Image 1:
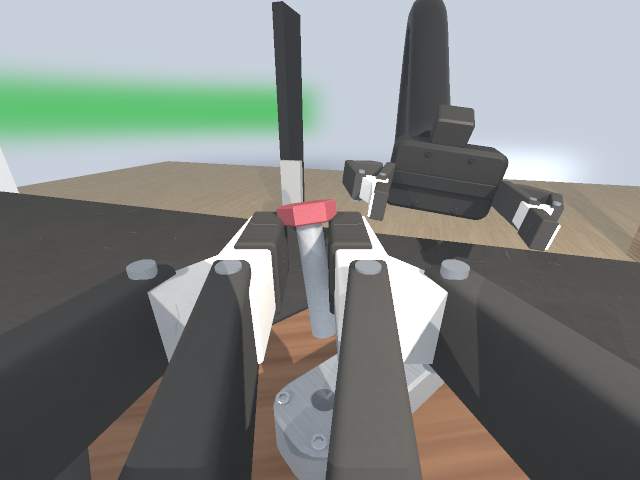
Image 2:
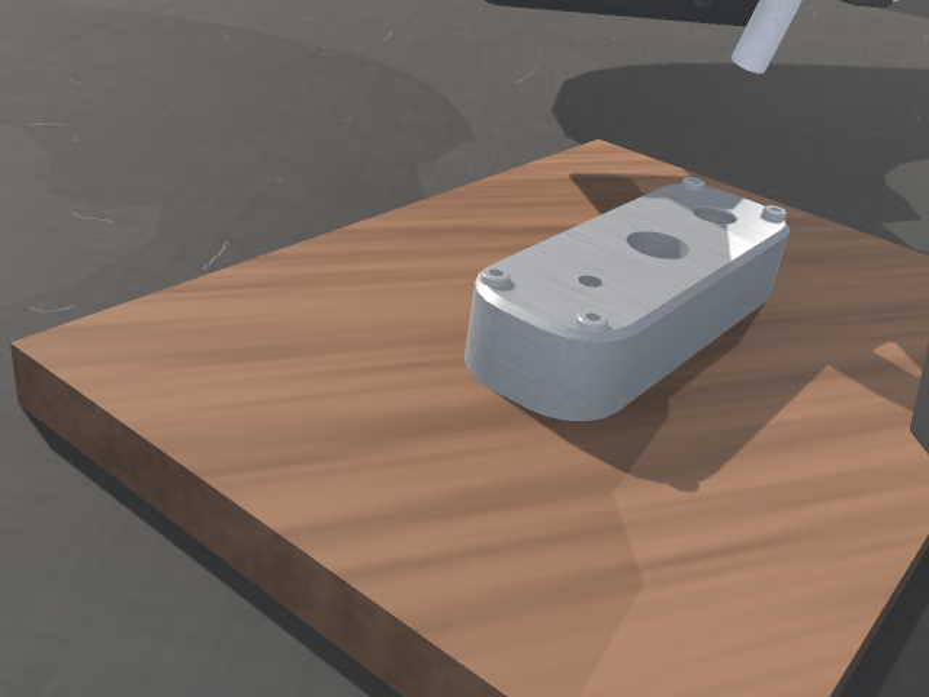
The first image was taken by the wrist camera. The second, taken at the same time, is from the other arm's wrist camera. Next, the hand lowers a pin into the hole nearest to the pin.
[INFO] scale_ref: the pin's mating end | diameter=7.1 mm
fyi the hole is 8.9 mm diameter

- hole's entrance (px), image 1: x=324, y=398
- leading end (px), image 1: x=324, y=332
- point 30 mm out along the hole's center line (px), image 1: x=324, y=328
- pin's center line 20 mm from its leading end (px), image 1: x=315, y=267
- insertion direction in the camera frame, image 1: [0.00, 0.92, 0.40]
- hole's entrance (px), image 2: x=714, y=214
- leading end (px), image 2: x=748, y=64
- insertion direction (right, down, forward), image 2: [-0.12, 0.85, 0.51]
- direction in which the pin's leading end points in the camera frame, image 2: [-0.29, 0.72, 0.63]
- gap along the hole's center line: 30.8 mm
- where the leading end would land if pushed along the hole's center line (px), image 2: x=709, y=209
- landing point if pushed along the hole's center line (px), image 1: x=324, y=405
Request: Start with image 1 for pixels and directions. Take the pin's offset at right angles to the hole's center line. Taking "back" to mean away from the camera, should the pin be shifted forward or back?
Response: back
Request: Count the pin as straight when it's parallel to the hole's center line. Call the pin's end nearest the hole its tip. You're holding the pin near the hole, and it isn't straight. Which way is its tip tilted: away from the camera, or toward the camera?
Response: toward
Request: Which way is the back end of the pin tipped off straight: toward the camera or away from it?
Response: The back end is tipped away from the camera.
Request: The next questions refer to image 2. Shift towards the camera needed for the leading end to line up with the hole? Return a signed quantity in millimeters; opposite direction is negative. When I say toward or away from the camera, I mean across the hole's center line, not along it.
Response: 2.4
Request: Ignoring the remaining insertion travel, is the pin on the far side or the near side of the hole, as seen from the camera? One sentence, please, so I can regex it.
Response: It is on the far side.
